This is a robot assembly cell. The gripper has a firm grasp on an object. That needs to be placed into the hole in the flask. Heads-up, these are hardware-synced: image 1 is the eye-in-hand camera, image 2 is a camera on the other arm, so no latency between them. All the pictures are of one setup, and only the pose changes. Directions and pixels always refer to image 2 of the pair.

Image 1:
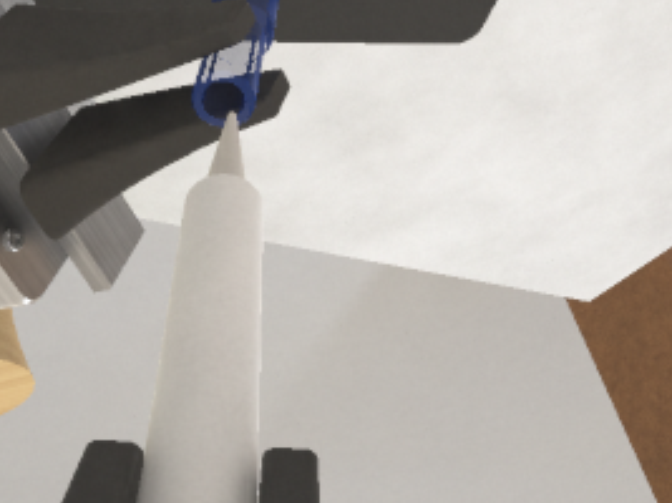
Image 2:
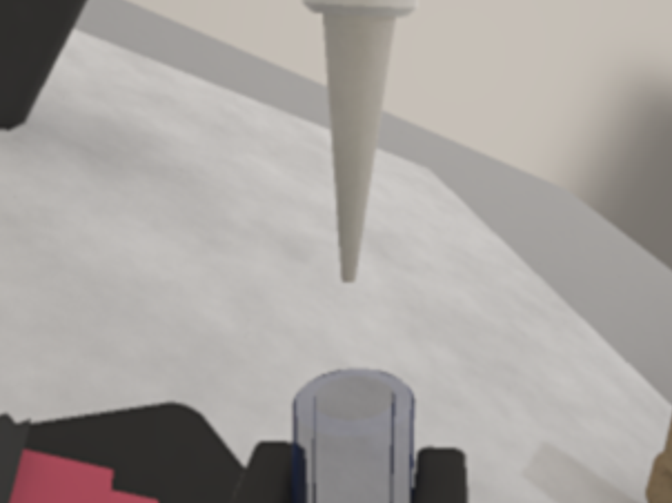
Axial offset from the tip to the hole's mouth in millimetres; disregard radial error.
10.9 mm

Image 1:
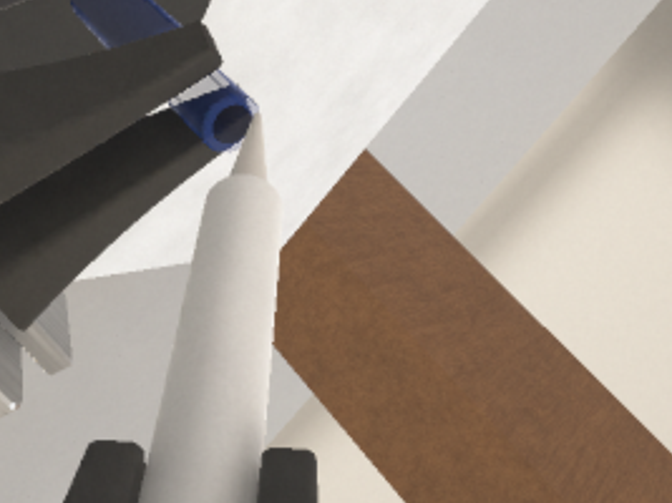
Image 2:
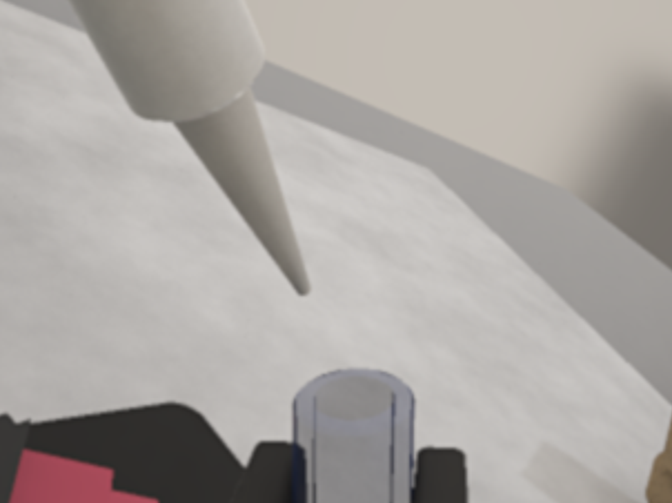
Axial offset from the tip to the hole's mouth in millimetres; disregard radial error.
9.9 mm

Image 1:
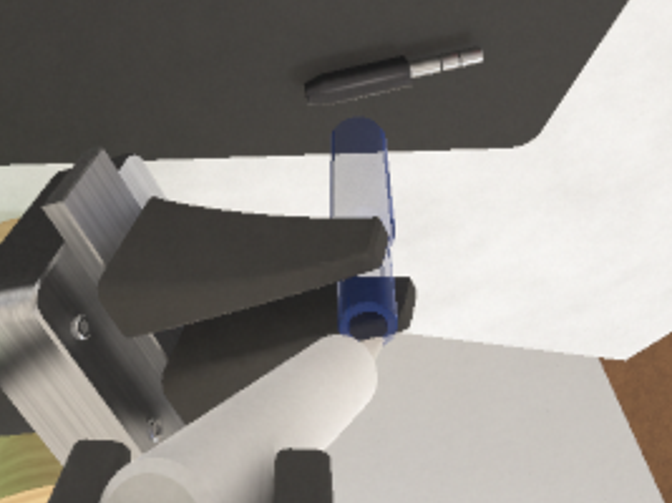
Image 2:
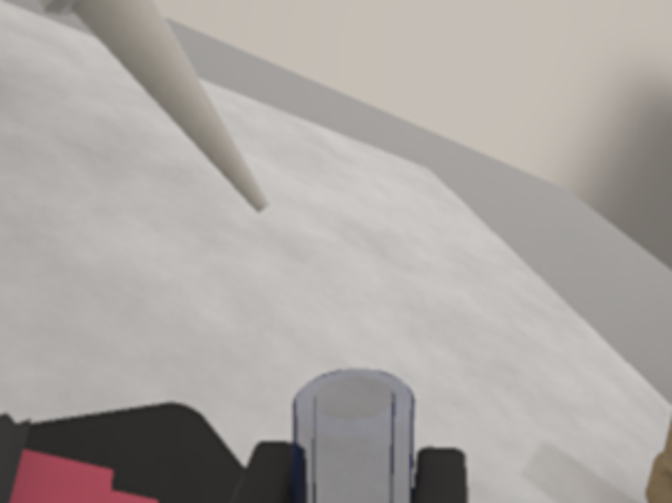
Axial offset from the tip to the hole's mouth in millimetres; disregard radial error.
17.6 mm

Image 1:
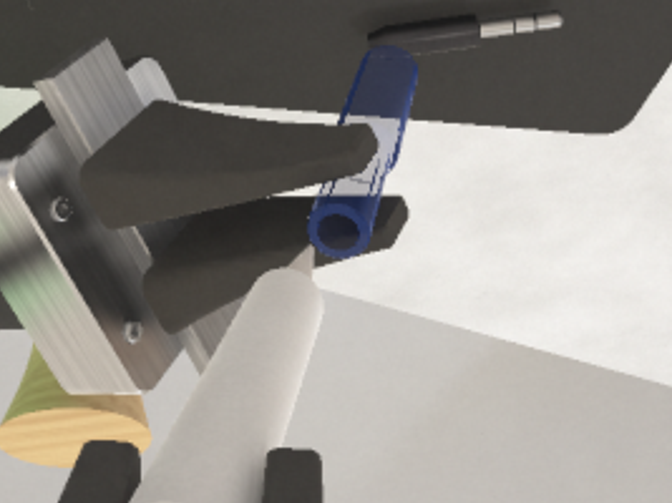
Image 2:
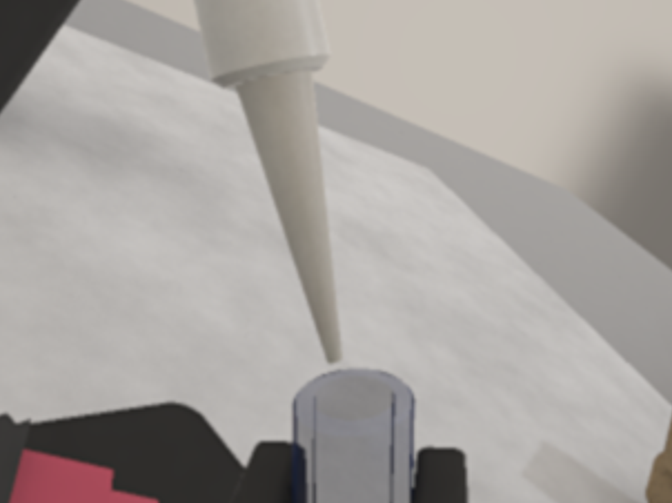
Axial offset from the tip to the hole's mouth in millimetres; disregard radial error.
6.0 mm

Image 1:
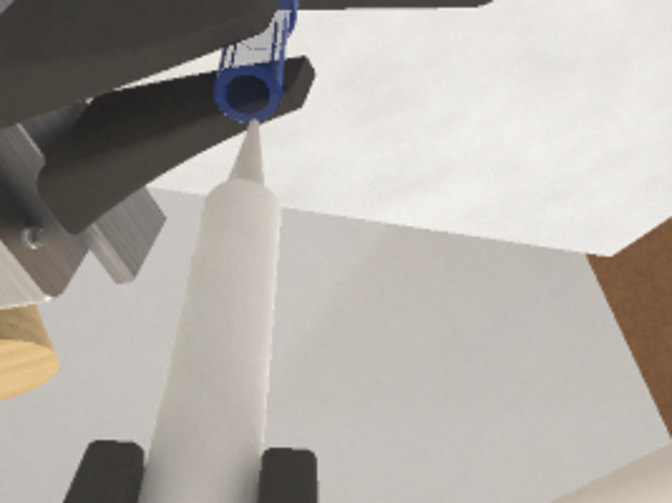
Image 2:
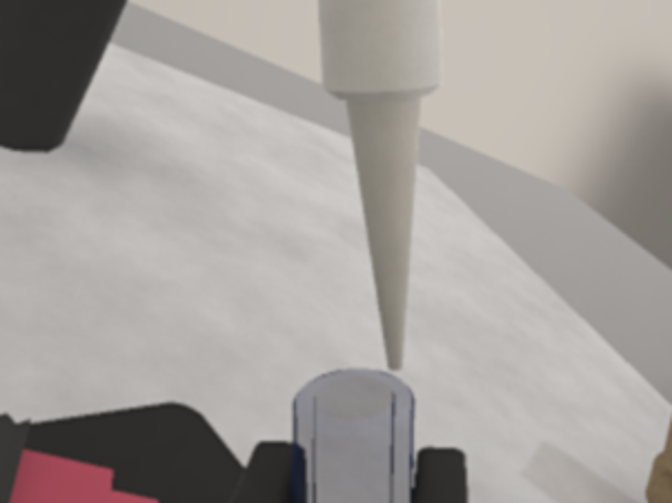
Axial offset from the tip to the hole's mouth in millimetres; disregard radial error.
3.5 mm

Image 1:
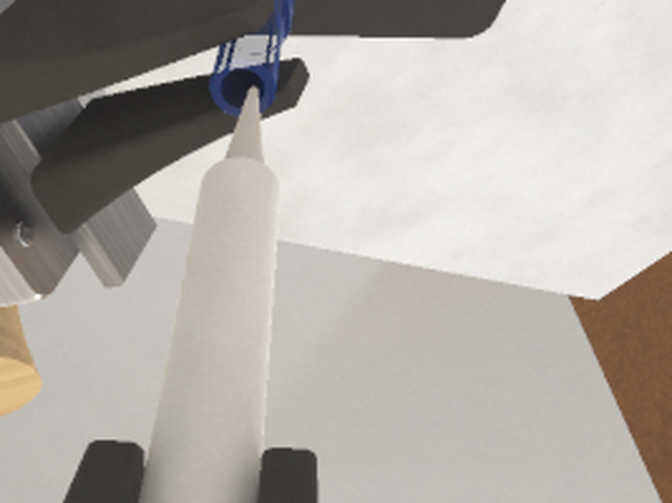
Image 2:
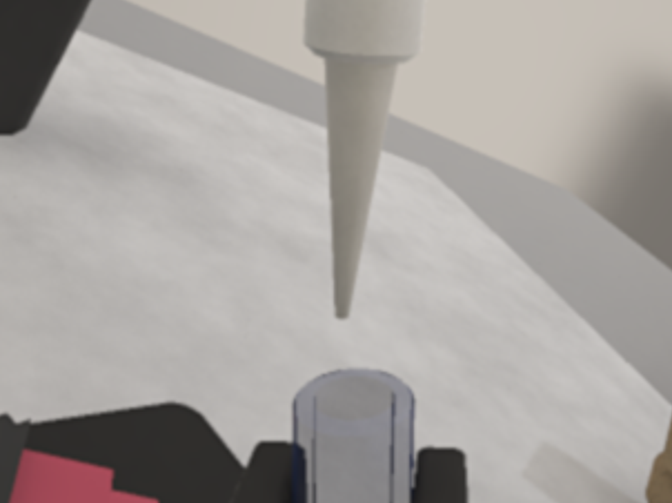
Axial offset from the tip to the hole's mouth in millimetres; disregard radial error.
6.9 mm
